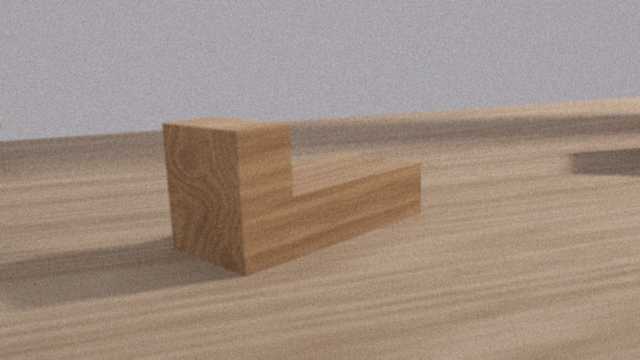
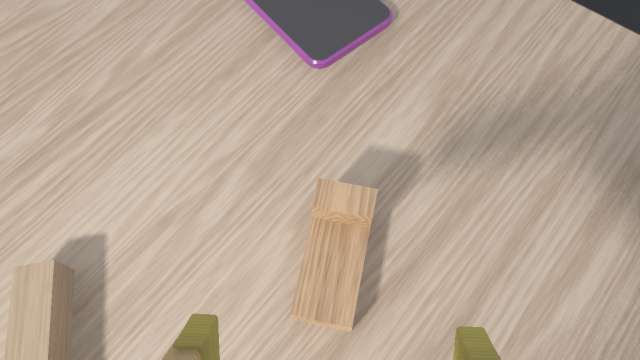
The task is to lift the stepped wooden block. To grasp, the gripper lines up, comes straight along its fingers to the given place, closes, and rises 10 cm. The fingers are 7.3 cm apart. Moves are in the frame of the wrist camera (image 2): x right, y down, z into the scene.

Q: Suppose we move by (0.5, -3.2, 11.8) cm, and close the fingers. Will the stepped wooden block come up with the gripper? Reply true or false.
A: true

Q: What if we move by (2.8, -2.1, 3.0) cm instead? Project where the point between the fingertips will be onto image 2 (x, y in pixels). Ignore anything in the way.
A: (406, 261)
